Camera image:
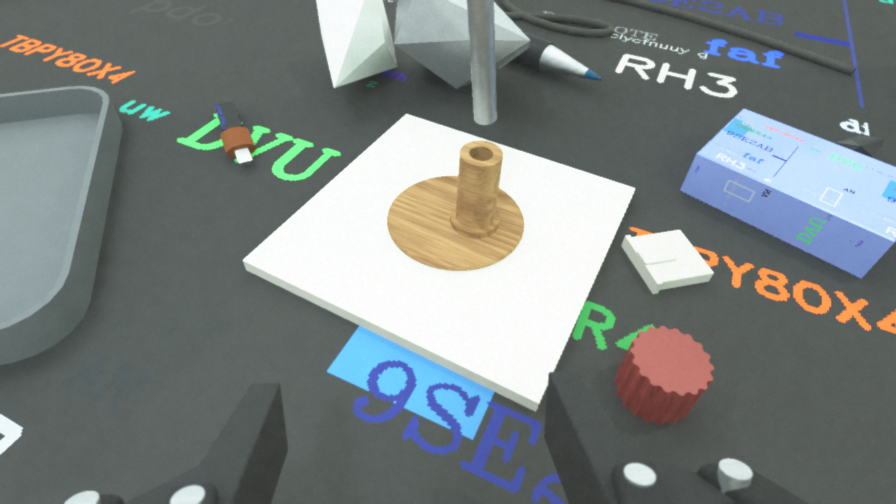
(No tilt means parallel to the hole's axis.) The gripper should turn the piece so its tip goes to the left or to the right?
So the tip goes to the left.

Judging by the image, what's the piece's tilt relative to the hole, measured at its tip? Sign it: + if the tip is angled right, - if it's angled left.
7°

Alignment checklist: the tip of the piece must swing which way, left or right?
left

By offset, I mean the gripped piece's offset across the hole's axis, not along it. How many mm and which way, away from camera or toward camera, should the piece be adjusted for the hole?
2.3 mm toward the camera.

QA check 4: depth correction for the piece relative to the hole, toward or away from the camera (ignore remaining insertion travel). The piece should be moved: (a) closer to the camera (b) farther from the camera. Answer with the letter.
a

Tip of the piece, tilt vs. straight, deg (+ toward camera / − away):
-4°

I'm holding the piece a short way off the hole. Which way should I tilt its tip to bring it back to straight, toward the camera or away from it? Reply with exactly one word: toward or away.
toward
